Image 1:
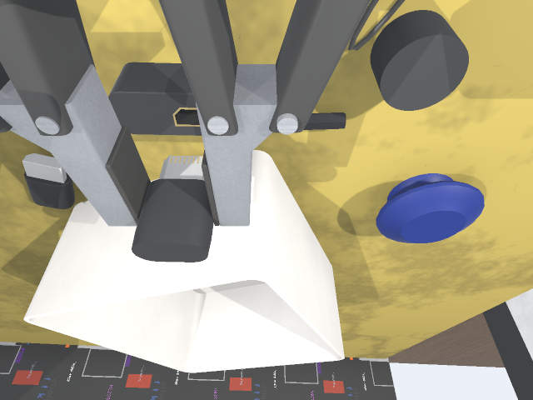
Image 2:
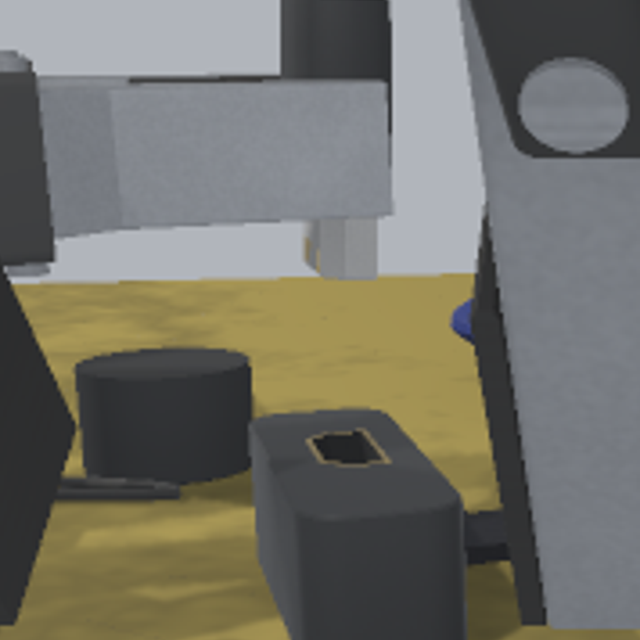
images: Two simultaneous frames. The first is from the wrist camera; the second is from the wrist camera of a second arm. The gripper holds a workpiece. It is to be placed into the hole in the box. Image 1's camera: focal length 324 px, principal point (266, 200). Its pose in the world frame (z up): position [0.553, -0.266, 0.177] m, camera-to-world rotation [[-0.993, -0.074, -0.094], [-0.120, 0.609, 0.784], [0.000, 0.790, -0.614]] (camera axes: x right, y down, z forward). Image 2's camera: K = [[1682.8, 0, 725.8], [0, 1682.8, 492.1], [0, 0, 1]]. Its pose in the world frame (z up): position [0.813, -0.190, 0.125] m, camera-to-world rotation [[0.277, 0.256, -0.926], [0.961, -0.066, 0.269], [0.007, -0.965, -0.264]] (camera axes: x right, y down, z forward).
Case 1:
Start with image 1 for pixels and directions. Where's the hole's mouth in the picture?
(198, 117)

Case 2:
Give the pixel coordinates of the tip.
(189, 162)

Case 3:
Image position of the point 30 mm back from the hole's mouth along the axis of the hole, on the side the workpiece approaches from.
(188, 169)

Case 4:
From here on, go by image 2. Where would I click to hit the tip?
(337, 270)

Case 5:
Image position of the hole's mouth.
(345, 448)

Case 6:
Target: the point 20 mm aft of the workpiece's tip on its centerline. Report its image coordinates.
(336, 125)

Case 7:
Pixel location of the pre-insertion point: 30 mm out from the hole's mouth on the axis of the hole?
(334, 240)

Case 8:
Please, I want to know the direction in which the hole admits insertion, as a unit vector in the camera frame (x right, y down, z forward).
[-0.01, 0.96, 0.26]

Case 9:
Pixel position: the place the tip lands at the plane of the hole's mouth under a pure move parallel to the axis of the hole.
(347, 448)

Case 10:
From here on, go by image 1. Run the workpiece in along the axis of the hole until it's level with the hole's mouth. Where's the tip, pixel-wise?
(198, 117)

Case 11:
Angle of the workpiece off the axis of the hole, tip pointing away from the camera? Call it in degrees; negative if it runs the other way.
-2
